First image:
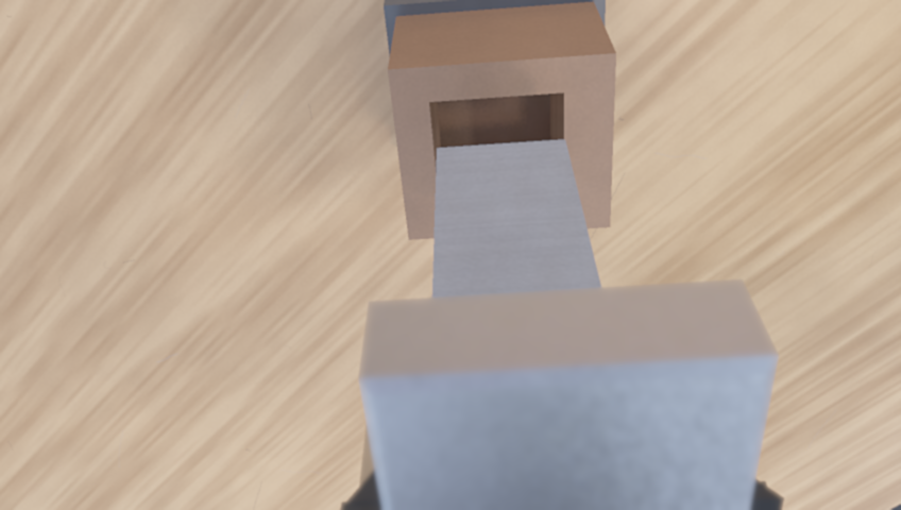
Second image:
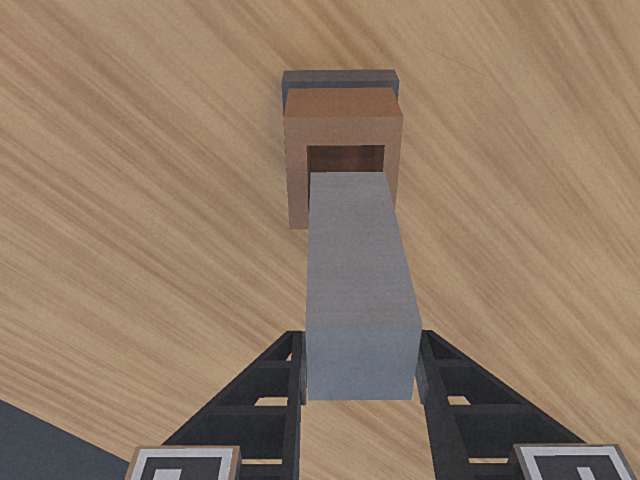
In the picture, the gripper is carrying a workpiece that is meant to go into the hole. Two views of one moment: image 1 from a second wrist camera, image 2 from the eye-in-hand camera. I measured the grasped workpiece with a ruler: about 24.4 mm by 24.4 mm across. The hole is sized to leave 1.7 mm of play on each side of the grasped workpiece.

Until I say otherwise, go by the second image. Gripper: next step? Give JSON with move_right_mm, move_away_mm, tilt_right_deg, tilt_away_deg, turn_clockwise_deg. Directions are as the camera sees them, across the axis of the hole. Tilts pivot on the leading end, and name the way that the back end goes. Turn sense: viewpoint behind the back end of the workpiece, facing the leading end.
{"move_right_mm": 0.0, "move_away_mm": 0.0, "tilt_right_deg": 0, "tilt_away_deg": 0, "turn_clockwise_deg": 0}
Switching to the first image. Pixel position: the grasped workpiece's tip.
(503, 199)
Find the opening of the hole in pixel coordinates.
(499, 157)
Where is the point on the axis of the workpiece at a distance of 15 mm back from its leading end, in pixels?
(507, 240)
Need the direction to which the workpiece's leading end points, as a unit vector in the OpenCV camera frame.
[0.00, -0.56, 0.83]
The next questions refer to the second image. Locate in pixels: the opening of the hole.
(344, 180)
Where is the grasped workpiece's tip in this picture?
(347, 204)
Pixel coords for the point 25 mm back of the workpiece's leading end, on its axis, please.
(350, 246)
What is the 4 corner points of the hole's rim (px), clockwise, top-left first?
(306, 145), (384, 145), (380, 212), (308, 212)
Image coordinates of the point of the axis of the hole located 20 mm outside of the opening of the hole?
(347, 207)
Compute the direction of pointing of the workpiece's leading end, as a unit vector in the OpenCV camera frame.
[0.00, -0.56, 0.83]
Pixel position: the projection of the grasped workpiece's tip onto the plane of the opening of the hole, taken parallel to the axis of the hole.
(344, 180)
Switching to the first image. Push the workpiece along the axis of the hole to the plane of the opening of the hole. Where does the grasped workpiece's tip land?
(499, 157)
